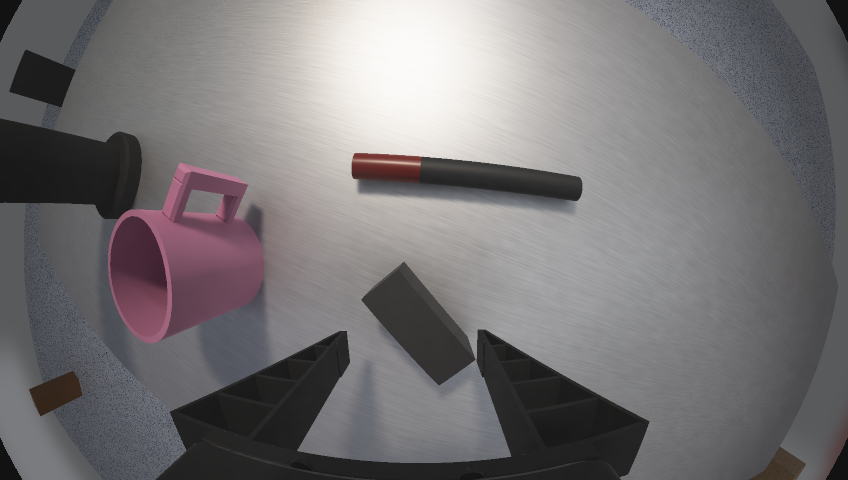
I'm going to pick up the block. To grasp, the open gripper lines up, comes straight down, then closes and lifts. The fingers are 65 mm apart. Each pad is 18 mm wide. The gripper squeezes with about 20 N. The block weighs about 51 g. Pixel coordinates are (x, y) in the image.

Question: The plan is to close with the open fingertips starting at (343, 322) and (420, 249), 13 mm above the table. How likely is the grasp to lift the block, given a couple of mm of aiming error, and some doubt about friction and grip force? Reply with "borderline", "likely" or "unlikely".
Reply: likely
